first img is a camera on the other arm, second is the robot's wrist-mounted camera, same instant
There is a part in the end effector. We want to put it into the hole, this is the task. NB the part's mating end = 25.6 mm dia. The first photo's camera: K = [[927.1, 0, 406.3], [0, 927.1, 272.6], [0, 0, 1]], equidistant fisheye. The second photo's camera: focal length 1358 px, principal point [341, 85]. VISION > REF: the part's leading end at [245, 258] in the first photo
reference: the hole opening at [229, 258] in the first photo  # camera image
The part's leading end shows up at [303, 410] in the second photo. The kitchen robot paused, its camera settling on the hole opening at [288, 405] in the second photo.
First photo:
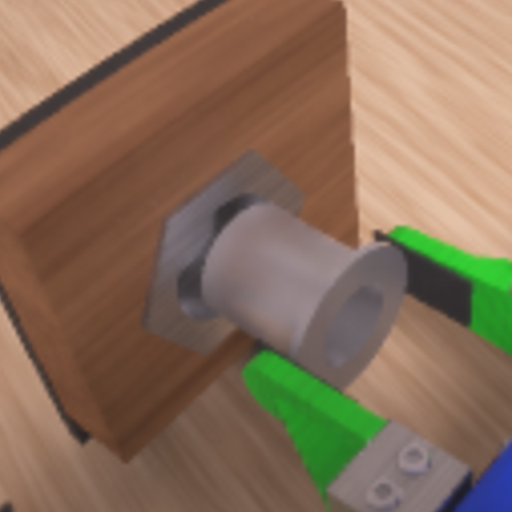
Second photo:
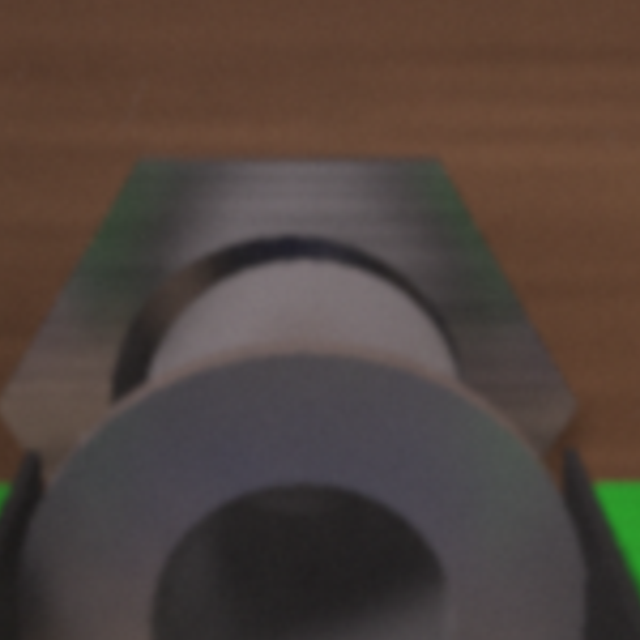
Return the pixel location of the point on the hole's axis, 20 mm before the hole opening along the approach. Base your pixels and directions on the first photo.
[299, 302]
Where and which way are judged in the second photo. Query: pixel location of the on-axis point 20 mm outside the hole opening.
[284, 527]
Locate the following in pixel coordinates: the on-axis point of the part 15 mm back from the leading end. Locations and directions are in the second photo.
[303, 503]
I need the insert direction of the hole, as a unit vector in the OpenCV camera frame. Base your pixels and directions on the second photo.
[-0.03, -0.19, 0.98]
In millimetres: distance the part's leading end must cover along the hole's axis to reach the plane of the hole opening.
3.8 mm
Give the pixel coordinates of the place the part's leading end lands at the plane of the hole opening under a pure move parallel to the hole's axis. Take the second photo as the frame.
[303, 391]
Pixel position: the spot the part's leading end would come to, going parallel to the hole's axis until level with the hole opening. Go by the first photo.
[232, 250]
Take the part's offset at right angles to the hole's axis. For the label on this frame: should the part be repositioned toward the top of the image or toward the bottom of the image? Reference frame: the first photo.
Bottom
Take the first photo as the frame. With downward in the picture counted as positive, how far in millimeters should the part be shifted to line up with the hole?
+1.7 mm
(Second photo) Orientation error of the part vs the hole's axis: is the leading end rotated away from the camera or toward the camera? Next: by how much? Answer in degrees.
0°
